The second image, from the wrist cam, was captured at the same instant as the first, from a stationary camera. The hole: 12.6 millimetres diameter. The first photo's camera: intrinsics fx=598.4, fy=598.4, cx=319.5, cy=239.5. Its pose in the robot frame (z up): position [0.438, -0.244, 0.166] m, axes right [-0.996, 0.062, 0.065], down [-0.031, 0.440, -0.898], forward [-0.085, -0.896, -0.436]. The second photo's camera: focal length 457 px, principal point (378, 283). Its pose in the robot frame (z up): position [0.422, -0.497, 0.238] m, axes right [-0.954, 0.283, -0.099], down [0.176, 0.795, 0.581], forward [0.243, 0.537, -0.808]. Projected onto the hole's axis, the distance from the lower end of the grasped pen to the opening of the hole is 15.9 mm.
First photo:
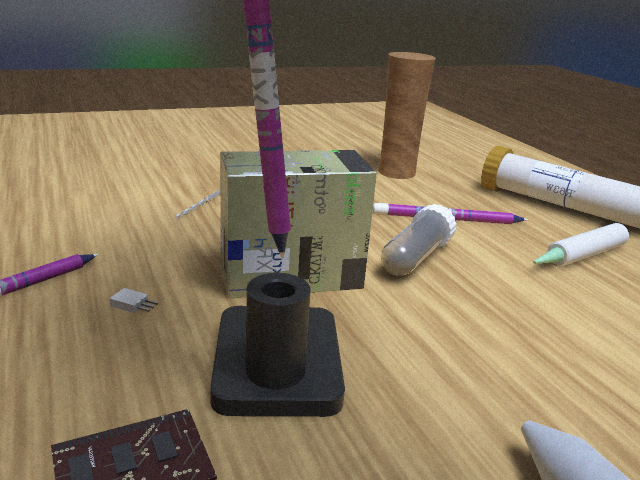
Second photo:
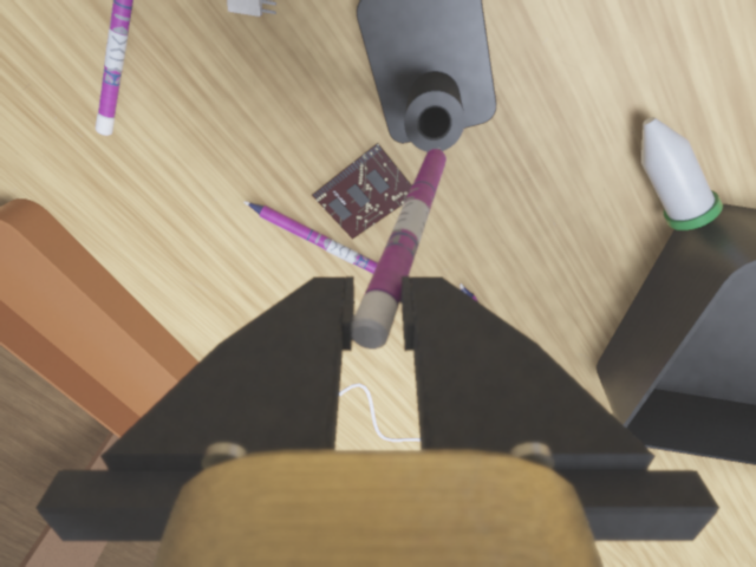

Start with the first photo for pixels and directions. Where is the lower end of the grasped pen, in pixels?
(282, 258)

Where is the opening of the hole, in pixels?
(278, 288)

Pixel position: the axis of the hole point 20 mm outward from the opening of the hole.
(280, 241)

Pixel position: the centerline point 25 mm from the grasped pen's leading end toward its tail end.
(275, 193)

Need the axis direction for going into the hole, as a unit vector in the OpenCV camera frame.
[-0.07, 0.90, 0.44]

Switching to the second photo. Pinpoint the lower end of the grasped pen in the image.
(439, 149)

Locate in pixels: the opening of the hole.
(434, 123)

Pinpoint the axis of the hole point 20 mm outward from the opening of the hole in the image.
(434, 139)

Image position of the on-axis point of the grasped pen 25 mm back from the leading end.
(430, 173)

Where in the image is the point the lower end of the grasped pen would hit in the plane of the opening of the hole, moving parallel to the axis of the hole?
(439, 135)

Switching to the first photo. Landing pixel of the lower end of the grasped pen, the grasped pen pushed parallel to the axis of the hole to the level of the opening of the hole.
(280, 295)

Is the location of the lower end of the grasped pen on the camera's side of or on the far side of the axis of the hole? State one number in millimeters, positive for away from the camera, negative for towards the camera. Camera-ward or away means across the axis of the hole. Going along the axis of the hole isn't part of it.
-5

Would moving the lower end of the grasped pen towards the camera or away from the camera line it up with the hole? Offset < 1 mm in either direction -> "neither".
away

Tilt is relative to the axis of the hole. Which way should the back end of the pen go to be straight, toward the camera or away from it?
Toward the camera, by 2°.

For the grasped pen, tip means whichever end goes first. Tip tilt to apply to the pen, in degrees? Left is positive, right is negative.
+8°

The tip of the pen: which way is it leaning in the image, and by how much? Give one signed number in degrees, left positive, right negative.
-8°

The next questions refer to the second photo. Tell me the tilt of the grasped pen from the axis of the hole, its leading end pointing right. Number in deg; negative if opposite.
8

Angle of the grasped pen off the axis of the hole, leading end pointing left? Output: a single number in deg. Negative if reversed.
-8

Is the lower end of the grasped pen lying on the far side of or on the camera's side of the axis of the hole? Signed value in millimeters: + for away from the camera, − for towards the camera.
5
